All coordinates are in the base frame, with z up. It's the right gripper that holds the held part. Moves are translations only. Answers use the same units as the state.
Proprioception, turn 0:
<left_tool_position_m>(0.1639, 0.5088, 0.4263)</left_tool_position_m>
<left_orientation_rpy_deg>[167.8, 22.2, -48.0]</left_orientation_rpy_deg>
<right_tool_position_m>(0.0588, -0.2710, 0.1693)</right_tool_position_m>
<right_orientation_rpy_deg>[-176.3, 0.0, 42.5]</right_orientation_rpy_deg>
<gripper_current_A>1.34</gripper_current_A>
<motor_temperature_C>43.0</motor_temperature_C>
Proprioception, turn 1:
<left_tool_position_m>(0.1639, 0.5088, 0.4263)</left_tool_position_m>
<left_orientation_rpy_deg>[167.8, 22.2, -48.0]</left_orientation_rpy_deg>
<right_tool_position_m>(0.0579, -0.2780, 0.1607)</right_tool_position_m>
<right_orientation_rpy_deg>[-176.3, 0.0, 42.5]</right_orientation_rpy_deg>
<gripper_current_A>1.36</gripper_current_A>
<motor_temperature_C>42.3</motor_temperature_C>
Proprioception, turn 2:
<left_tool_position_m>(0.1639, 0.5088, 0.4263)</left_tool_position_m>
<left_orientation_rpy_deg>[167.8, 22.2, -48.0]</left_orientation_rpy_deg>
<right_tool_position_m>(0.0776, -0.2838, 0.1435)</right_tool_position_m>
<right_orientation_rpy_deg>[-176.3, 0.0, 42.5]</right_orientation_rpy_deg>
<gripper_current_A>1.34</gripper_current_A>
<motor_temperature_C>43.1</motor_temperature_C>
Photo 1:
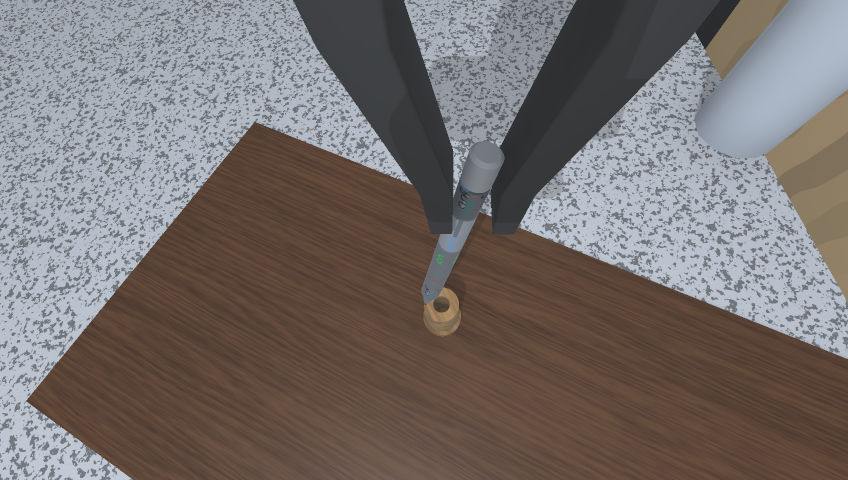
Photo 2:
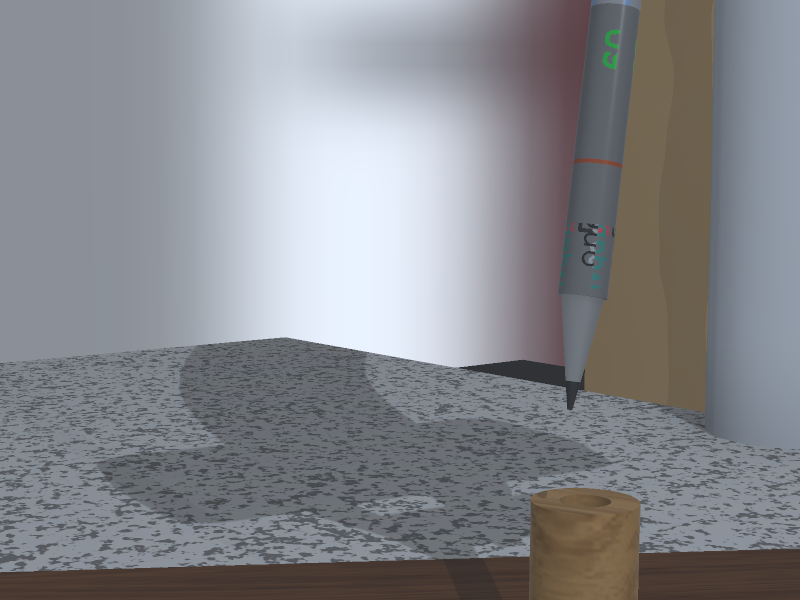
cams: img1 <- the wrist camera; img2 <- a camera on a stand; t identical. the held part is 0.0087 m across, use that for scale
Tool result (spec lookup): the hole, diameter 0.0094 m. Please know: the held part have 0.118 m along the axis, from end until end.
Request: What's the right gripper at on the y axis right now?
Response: -0.2838
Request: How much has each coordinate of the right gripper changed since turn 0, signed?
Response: (0.0188, -0.0128, -0.0258)
